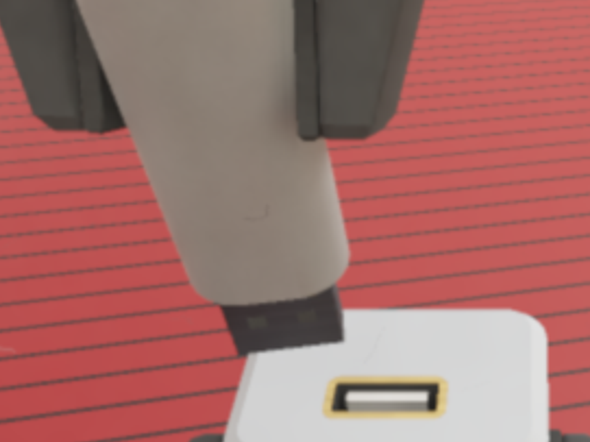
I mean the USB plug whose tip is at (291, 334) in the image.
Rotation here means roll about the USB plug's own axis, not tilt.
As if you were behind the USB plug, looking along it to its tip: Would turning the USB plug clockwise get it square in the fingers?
yes

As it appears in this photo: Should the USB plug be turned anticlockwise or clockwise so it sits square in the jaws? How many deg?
clockwise, 12 degrees

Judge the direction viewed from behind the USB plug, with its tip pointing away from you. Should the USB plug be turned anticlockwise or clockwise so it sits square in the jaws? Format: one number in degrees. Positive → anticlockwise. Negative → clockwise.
-12

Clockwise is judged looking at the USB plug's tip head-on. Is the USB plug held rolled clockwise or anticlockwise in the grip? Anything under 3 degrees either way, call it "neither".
clockwise
